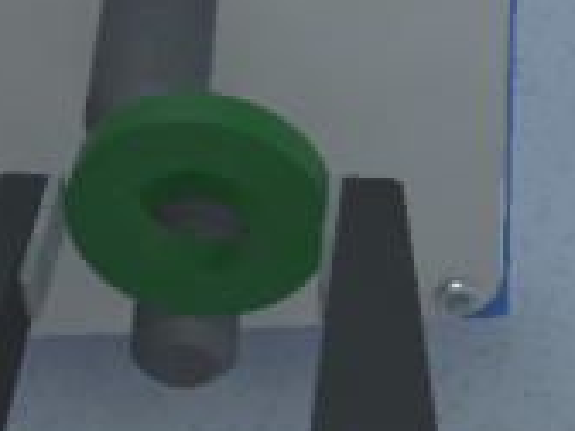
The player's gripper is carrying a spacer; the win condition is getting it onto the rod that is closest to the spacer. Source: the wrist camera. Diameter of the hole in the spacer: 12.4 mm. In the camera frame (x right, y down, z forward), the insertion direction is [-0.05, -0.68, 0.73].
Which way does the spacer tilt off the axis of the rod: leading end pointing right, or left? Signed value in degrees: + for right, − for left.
+4
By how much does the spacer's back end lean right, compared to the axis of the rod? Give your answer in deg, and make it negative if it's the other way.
-4
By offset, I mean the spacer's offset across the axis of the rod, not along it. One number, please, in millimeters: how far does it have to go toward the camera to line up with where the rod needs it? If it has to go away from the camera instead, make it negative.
+3 mm
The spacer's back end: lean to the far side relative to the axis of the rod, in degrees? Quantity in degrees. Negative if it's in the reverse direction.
-2
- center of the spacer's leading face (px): (204, 191)
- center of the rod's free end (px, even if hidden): (143, 138)
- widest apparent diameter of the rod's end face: 80 px
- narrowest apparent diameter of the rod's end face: 57 px
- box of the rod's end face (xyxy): [103, 109, 183, 166]
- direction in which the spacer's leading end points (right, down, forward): [0.01, -0.64, 0.77]
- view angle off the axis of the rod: 43°
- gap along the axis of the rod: 3 mm
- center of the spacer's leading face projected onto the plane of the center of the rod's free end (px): (205, 170)
